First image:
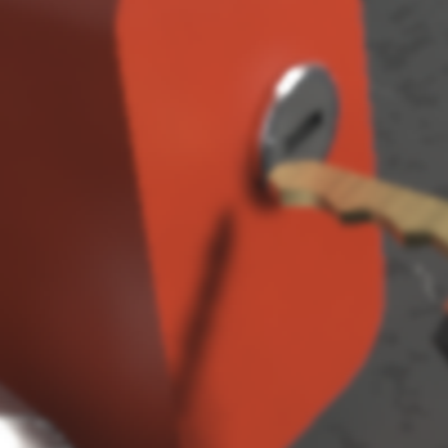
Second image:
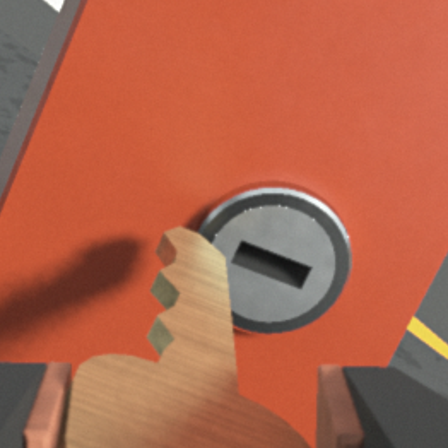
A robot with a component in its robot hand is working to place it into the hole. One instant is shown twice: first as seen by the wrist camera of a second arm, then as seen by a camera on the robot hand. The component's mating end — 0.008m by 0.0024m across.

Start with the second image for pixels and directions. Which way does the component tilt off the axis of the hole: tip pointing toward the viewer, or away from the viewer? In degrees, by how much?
0.3° toward

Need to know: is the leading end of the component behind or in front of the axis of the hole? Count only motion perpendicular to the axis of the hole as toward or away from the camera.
in front

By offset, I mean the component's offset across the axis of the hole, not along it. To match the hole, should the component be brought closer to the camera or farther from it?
Farther
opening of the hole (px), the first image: (302, 131)
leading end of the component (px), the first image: (274, 178)
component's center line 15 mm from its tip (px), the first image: (377, 210)
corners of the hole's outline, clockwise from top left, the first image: (282, 139), (320, 105), (322, 124), (285, 158)
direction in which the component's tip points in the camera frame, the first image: [-0.82, -0.25, 0.52]
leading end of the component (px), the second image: (184, 240)
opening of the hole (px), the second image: (271, 264)
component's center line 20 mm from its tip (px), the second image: (188, 335)
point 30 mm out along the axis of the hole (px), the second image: (295, 421)
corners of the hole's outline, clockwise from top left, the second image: (241, 239), (312, 267), (301, 289), (230, 262)
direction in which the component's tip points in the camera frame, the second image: [-0.03, -0.30, 0.95]
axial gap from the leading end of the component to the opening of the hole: 2.8 mm
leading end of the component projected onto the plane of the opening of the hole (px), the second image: (184, 228)
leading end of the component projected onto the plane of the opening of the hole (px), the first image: (255, 172)

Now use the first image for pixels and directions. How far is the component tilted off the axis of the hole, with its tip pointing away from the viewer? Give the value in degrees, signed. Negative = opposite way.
-0.6
